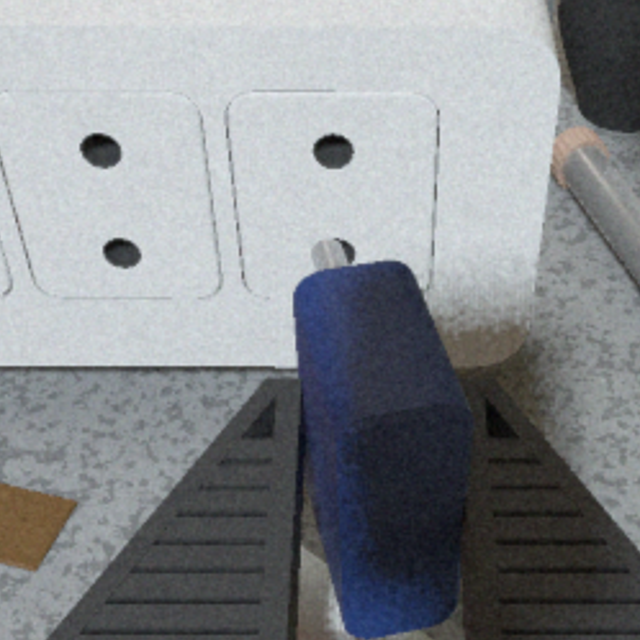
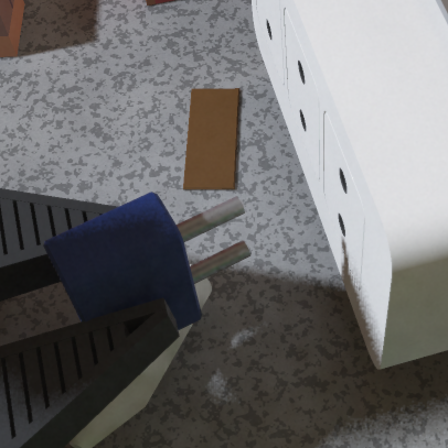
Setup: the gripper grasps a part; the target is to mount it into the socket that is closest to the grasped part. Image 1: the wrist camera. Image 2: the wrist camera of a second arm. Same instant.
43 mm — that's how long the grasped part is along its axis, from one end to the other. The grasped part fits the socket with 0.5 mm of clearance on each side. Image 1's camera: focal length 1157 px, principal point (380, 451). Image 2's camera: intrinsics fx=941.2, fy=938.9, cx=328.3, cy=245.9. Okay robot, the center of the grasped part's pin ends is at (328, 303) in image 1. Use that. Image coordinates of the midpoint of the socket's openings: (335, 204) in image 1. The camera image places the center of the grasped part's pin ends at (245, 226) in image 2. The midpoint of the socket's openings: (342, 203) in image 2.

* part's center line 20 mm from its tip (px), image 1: (360, 402)
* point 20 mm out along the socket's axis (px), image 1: (331, 288)
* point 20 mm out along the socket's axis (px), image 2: (261, 224)
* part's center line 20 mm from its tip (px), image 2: (168, 263)
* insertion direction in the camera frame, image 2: [0.96, -0.25, 0.15]
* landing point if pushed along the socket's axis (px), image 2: (342, 201)
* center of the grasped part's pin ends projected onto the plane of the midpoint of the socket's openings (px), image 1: (332, 203)

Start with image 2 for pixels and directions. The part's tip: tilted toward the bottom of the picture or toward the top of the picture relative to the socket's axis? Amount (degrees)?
12° up

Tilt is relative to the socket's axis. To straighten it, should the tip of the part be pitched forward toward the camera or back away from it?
The tip should be pitched forward toward the camera.

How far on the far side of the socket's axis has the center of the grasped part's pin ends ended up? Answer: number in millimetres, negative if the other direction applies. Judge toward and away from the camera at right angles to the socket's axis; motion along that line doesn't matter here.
0.0
